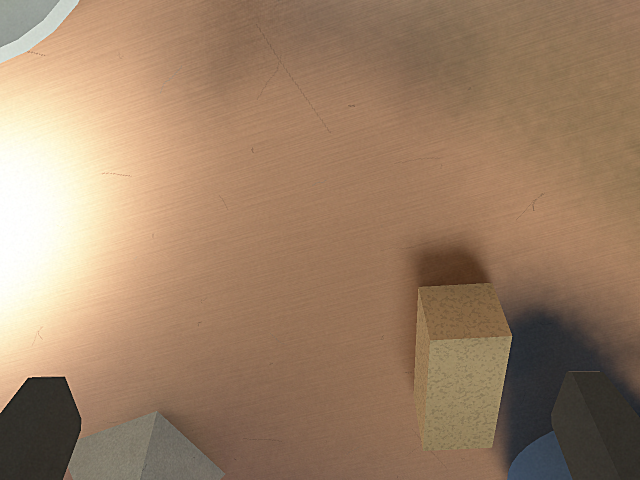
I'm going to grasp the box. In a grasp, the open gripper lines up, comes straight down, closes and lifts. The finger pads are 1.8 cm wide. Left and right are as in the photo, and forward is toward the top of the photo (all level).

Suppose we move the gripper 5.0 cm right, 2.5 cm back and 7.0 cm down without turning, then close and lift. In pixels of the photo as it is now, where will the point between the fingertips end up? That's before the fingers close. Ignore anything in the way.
[465, 274]

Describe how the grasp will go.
The fingers miss it, and close on air.

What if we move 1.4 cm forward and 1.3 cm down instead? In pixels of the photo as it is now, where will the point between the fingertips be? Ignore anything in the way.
[316, 304]

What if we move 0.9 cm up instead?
[317, 430]

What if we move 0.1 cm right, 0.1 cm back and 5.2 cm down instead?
[320, 252]

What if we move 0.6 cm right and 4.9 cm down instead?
[335, 253]

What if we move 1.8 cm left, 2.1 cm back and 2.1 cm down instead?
[246, 381]

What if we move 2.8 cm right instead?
[446, 394]
